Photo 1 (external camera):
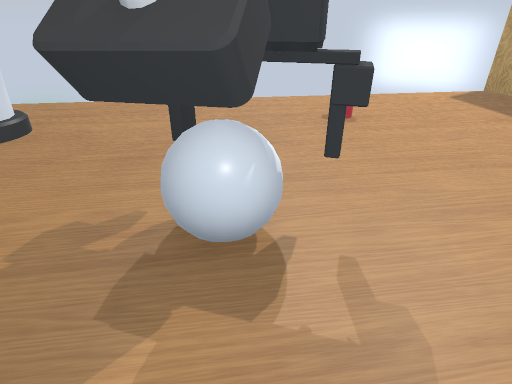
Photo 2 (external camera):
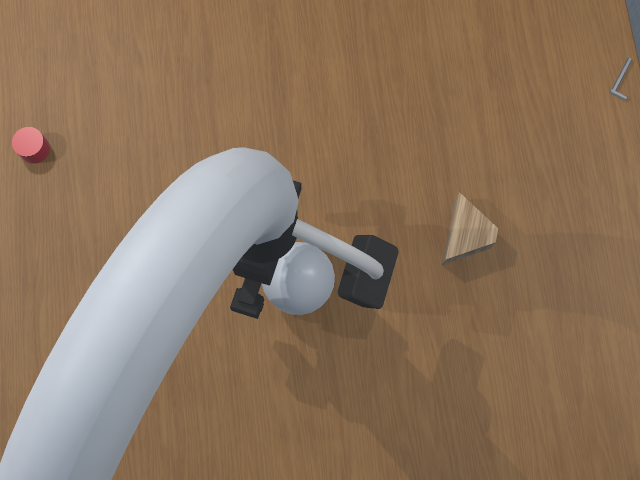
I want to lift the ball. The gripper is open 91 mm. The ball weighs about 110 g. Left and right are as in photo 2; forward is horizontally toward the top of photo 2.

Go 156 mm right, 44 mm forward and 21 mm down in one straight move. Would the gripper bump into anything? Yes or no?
Yes
